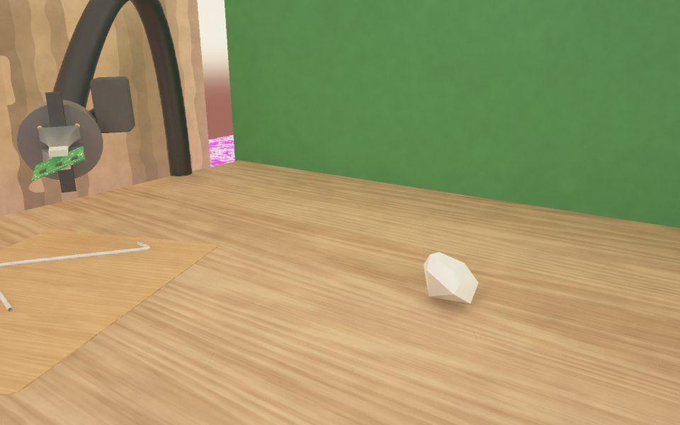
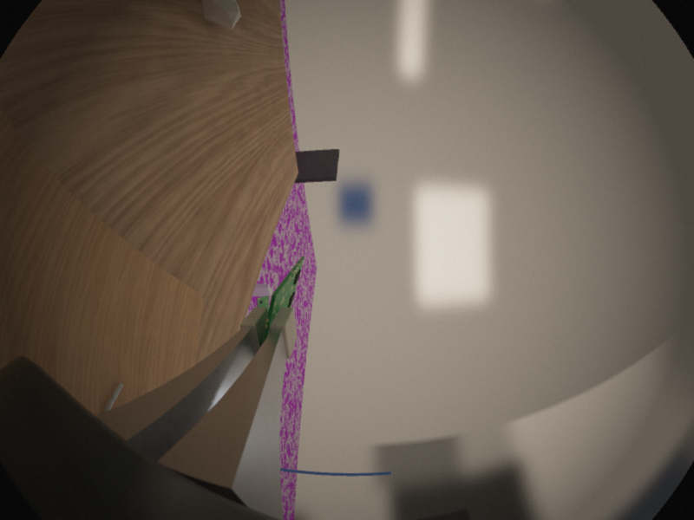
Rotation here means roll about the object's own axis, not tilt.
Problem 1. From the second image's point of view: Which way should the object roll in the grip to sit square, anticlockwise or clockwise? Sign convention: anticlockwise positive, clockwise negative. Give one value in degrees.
19
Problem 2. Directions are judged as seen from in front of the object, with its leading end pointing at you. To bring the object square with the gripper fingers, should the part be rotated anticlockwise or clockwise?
Clockwise
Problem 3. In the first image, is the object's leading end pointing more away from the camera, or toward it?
Toward
